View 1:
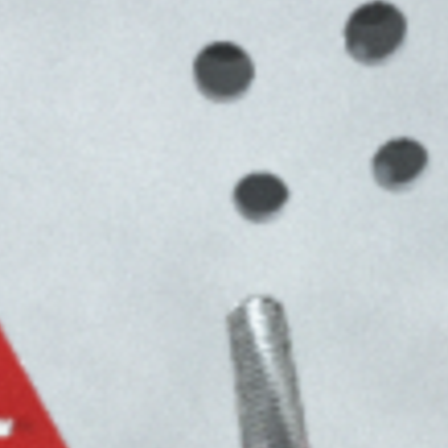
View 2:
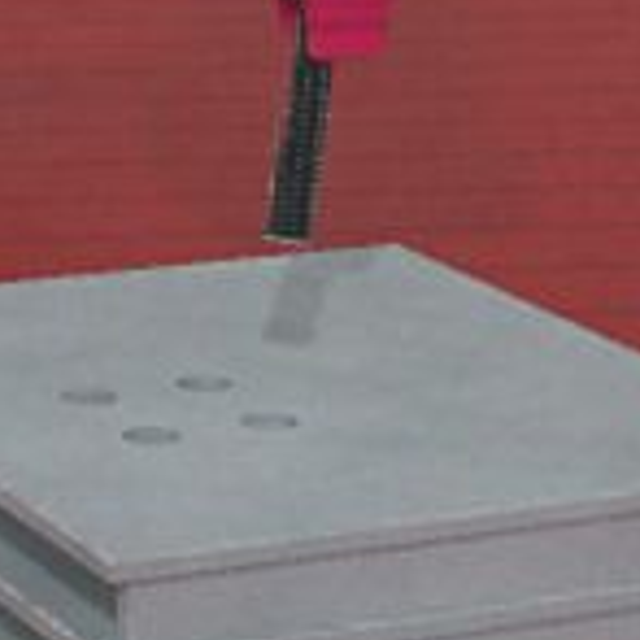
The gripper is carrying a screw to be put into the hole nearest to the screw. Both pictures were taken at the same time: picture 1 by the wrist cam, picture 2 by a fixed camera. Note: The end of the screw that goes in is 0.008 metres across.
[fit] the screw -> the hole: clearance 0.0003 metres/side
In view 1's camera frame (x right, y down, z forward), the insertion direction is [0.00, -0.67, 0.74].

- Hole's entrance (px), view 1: (261, 198)
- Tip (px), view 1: (256, 314)
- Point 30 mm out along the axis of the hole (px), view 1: (255, 314)
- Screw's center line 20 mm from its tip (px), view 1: (273, 433)
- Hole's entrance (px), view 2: (269, 421)
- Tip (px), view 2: (287, 241)
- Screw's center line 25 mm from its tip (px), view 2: (311, 71)
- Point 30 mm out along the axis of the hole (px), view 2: (274, 222)
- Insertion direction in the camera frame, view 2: [-0.01, 0.99, 0.16]
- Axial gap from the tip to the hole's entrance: 27.1 mm
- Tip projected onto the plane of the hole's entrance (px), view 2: (283, 420)
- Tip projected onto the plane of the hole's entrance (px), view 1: (261, 210)
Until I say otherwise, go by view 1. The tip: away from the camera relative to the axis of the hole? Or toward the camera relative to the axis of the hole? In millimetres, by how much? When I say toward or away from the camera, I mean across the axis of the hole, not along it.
Away, 2.0 mm
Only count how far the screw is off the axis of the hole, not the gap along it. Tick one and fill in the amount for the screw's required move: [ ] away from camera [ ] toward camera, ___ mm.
Toward camera, 2.0 mm
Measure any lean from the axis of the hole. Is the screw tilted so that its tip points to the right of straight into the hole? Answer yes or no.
no
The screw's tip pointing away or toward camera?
toward
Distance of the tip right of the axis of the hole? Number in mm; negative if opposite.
0.1
